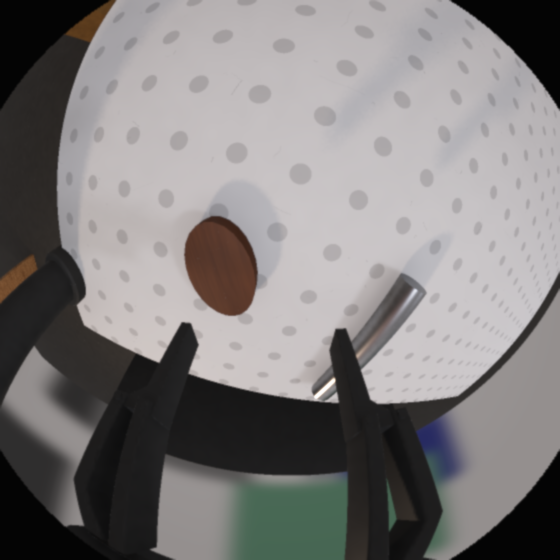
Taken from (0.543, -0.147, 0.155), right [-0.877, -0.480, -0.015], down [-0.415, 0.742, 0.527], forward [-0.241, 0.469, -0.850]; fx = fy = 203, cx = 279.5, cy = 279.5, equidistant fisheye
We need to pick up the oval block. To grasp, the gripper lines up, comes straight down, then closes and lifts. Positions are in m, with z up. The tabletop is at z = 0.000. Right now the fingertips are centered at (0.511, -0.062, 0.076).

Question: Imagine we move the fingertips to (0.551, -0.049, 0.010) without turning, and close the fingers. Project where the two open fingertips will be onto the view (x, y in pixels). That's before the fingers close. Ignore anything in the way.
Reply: (176, 270) and (267, 272)

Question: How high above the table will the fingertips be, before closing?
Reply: 0.010 m

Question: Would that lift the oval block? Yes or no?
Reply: Yes

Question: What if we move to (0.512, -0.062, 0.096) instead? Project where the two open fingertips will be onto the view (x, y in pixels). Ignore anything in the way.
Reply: (183, 359) and (336, 367)

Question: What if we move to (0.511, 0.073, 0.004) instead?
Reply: (192, 352) and (253, 358)
